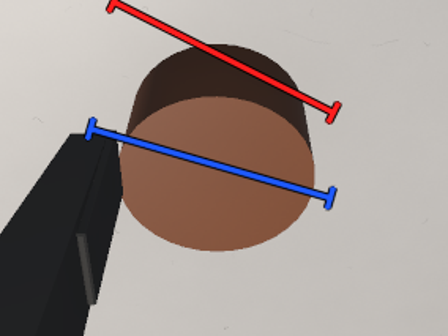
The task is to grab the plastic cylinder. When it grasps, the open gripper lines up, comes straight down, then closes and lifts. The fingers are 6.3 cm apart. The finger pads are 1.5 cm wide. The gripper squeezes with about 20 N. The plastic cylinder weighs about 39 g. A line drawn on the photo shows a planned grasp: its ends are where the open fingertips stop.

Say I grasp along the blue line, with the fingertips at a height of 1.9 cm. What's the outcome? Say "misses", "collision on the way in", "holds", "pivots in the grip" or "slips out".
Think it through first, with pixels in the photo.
Open fingertips: (90, 128) and (330, 198)
Way in: clear.
The fingers overlap it by 0.5 cm from their tips.
Width at the pads: 4.7 cm
Once gripped, the pads press on it head-on.
Weight: about 39 g
Center of mass: (217, 147), 0.1 cm horizontally from the middle of where it's gripped
The pads can hold that.
Answer: holds
